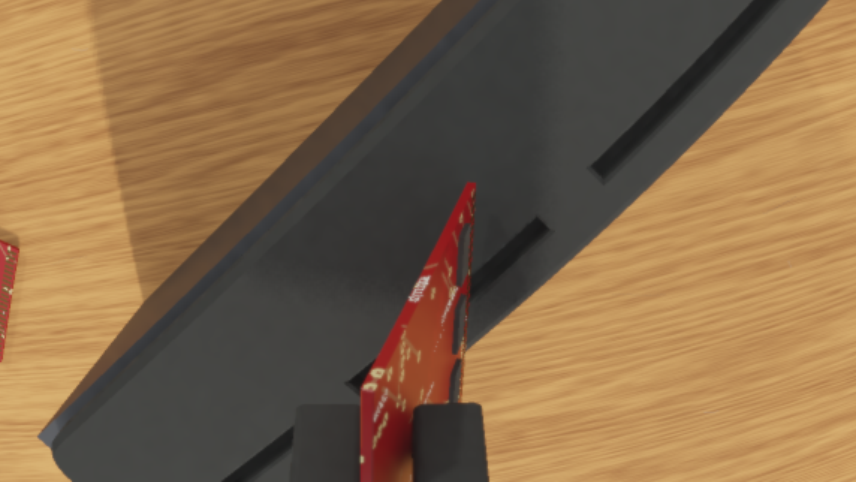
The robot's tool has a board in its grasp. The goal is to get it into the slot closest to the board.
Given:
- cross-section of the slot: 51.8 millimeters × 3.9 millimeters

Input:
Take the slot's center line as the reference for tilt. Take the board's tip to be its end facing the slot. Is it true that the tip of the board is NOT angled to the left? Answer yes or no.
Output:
yes

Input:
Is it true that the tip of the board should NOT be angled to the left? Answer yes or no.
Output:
no

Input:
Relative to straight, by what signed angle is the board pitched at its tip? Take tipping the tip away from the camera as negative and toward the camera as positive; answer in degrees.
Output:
+4°

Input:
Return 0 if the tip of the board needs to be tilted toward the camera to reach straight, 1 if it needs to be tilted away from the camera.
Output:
1

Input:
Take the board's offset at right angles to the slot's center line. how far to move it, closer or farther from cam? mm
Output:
farther, 3.7 mm

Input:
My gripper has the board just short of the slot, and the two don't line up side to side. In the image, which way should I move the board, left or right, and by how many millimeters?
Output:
Left, 3.7 mm

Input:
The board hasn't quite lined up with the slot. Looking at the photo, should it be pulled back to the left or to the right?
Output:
It should be pulled back to the left.

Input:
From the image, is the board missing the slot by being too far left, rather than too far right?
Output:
No

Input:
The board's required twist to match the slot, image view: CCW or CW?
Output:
CW
